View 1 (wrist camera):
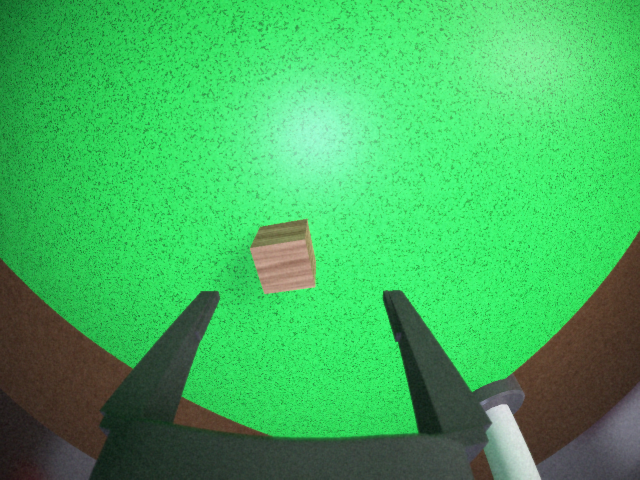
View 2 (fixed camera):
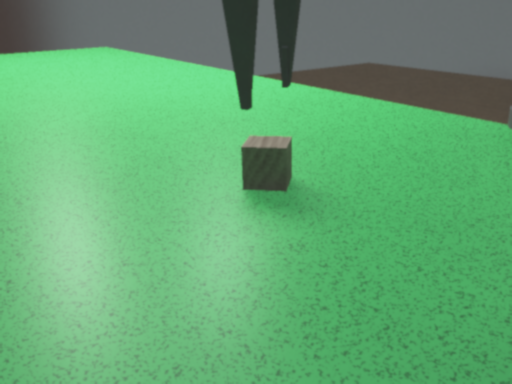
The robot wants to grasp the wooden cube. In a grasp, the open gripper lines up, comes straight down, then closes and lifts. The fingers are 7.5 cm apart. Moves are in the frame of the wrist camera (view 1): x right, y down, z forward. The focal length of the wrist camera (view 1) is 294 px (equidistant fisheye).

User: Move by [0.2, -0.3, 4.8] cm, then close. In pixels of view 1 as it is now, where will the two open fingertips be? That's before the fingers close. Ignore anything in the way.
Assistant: [247, 276] and [368, 275]

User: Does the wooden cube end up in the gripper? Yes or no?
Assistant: No

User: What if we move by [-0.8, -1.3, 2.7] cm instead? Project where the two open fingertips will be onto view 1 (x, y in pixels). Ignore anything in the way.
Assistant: [221, 261] and [358, 260]

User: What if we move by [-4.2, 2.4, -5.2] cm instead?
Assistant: [84, 369] and [273, 401]

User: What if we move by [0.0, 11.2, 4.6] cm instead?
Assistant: [254, 432] and [360, 433]

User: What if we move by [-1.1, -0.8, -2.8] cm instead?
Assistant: [168, 285] and [368, 287]

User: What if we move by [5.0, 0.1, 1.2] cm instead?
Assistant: [327, 293] and [467, 287]

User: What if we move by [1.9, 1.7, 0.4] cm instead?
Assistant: [261, 329] and [417, 326]

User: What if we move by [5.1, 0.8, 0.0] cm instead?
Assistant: [329, 313] and [479, 305]
